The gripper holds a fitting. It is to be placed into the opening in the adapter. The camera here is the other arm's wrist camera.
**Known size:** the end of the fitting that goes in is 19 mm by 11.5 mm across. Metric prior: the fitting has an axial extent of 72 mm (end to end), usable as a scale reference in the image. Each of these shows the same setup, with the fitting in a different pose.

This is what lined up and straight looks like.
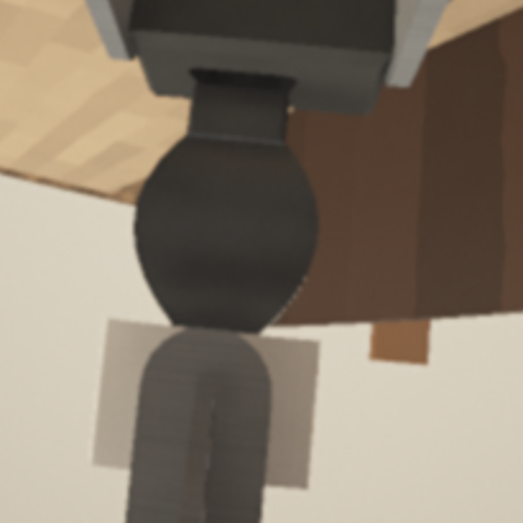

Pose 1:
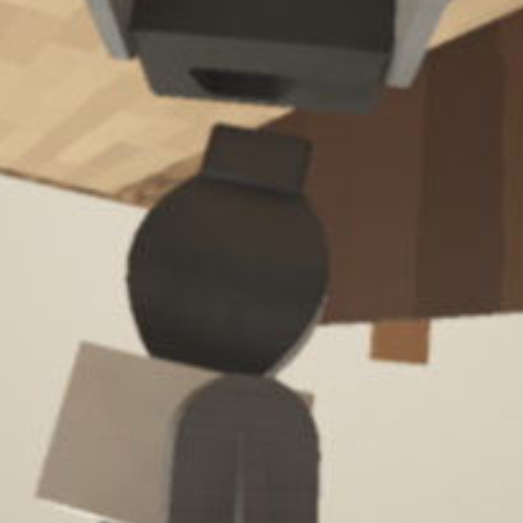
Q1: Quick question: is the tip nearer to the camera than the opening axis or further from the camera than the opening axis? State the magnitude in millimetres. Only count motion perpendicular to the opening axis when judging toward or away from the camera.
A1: nearer, 4.6 mm
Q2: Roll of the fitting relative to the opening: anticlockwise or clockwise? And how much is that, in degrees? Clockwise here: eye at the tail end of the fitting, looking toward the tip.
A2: anticlockwise, 3°
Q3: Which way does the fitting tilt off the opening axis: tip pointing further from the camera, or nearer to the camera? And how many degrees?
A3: further, 13°
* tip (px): [262, 145]

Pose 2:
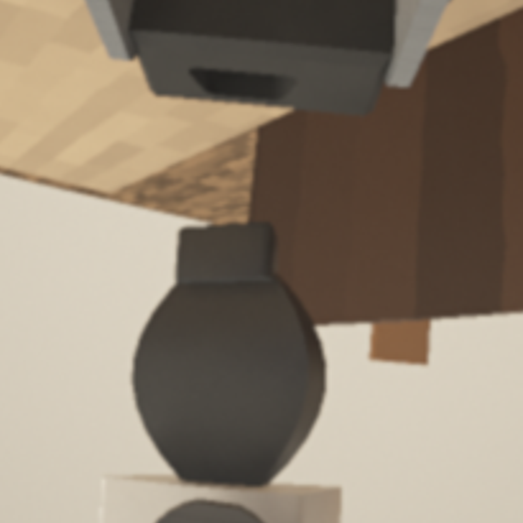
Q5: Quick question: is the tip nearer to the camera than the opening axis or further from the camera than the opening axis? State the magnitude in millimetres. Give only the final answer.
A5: nearer, 0.9 mm
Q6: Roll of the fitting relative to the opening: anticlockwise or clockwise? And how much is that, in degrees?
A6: anticlockwise, 22°
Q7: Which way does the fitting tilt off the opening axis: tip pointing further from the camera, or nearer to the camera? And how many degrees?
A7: further, 3°
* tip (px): [234, 231]

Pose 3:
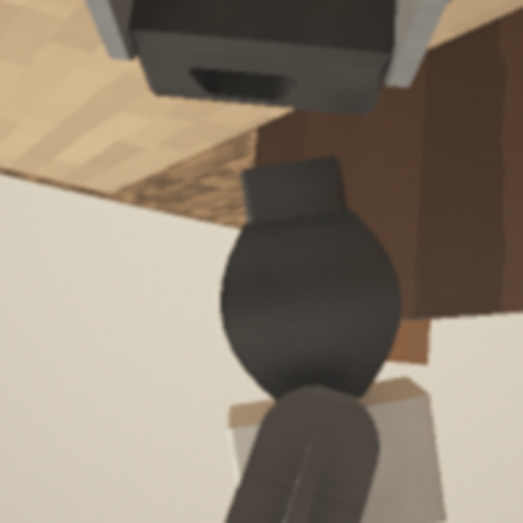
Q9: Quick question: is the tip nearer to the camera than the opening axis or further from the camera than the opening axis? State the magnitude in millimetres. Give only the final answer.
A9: further, 0.3 mm
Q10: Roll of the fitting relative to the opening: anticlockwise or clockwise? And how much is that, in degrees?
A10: clockwise, 1°
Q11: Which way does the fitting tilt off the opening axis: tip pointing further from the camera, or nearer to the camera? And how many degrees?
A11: nearer, 11°
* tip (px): [288, 164]

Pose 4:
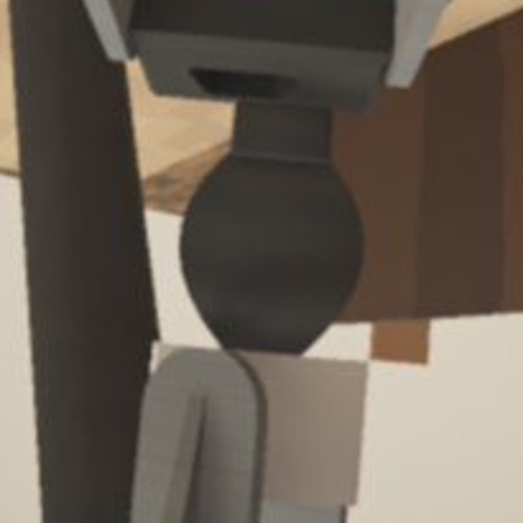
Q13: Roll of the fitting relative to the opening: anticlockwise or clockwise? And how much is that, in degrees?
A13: clockwise, 1°
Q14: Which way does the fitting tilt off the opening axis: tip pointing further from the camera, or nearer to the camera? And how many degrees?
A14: nearer, 2°
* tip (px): [283, 113]
